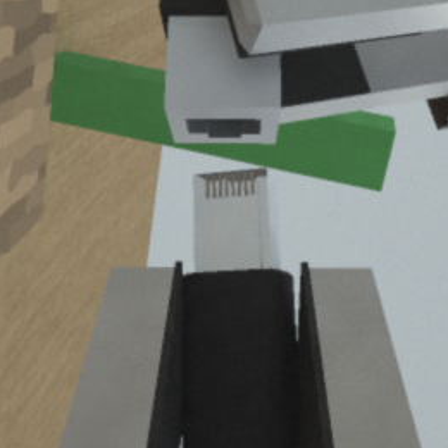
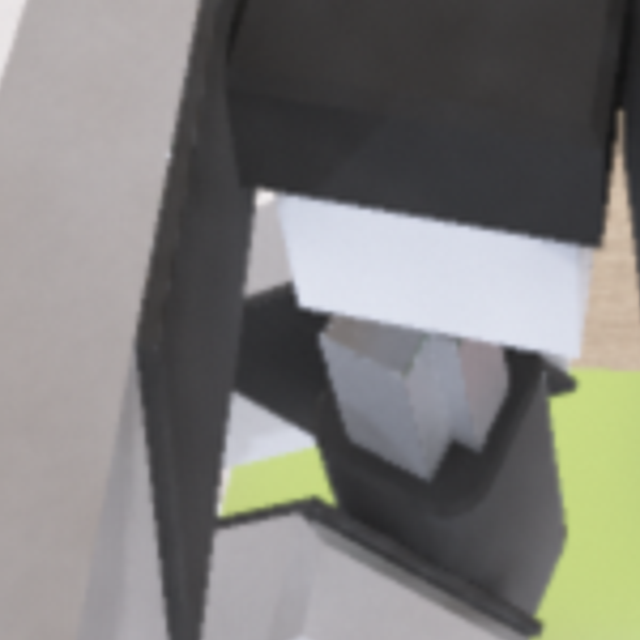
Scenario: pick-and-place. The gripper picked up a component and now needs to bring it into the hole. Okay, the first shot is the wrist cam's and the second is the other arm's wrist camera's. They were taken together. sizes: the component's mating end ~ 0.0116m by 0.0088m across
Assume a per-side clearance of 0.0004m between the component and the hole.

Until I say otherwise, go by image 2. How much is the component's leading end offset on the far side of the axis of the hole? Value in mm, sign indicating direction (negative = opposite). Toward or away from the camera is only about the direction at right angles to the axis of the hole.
-1

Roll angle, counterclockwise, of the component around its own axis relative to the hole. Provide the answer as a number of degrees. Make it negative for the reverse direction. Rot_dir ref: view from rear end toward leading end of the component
16

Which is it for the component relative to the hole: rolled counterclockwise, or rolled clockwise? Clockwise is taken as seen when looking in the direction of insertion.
counterclockwise

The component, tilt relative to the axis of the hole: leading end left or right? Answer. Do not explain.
left

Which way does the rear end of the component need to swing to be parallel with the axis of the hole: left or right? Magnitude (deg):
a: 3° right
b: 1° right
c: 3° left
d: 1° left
c

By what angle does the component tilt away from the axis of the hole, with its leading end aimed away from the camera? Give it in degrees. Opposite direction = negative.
3

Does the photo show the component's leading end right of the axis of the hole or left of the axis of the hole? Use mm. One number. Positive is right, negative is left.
-5

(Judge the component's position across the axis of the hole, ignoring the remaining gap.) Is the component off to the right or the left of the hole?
It's off to the left.
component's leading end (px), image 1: (235, 174)
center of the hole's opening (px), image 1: (224, 126)
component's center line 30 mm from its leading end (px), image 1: (241, 381)
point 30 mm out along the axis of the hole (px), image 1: (221, 313)
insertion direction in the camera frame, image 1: [0.00, -0.93, 0.35]
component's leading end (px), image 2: (403, 281)
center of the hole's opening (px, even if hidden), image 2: (466, 193)
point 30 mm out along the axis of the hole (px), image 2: (483, 392)
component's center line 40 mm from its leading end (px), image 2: (460, 533)
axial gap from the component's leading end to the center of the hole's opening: 10 mm
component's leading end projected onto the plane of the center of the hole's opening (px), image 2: (393, 211)
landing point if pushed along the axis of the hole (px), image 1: (236, 117)
